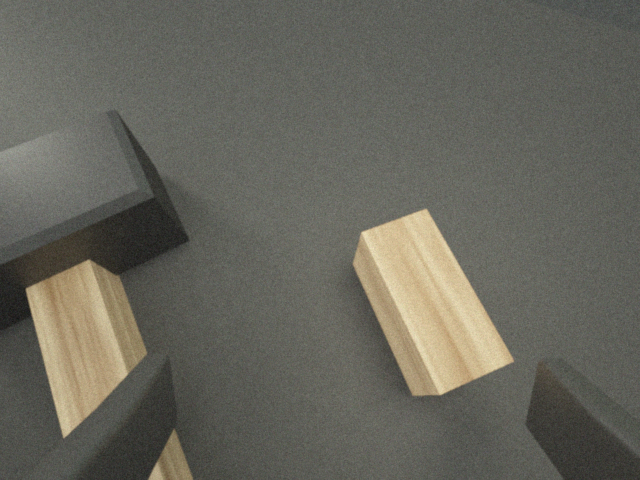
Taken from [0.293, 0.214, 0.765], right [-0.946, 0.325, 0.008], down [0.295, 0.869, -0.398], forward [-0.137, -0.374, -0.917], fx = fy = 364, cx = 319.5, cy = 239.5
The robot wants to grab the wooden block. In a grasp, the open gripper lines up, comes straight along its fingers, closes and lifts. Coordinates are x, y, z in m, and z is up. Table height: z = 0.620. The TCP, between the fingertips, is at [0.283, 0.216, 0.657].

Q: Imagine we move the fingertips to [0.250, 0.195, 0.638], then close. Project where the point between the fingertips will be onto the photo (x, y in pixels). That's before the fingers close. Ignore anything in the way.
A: [413, 301]

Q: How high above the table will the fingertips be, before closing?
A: 0.018 m

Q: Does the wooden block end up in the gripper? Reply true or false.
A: true

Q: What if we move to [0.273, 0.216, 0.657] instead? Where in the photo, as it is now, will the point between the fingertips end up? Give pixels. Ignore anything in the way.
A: [385, 380]

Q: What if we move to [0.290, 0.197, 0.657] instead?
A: [306, 334]

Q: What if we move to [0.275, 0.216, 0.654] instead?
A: [379, 382]

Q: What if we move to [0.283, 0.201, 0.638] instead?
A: [332, 348]

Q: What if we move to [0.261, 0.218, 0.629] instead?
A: [407, 377]
